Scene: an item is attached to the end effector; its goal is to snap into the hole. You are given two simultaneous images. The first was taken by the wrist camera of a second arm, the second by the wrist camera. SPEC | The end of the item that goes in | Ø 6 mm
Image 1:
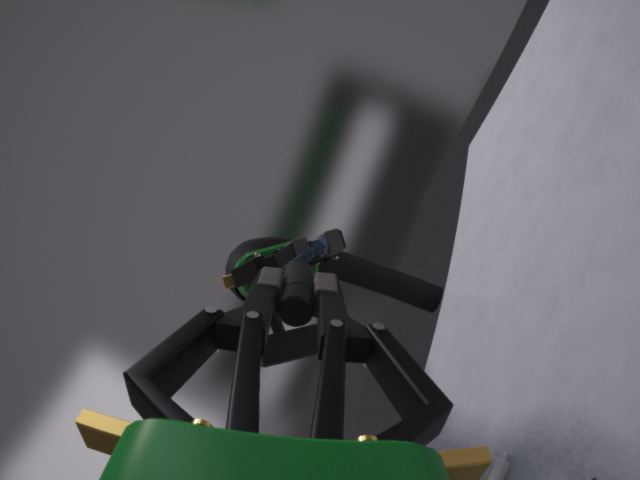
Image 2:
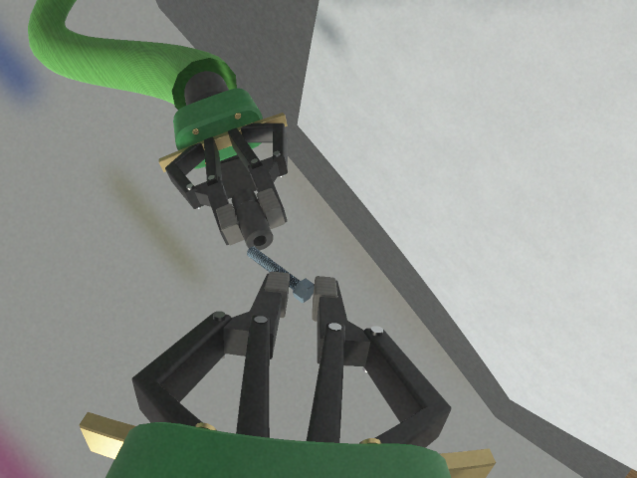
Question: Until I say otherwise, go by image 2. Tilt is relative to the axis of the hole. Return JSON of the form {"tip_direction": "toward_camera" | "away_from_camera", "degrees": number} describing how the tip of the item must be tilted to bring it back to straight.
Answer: {"tip_direction": "away_from_camera", "degrees": 5}
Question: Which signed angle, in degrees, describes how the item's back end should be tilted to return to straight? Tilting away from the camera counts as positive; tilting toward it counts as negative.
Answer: -5°
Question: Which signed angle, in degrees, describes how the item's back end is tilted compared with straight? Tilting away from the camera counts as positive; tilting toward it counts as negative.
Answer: +5°
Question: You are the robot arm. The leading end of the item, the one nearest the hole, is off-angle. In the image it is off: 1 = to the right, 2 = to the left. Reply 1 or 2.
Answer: 2
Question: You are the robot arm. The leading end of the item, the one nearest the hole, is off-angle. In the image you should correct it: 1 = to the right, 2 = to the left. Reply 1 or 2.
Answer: 1
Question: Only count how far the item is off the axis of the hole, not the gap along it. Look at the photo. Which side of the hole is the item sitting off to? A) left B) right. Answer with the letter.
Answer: A
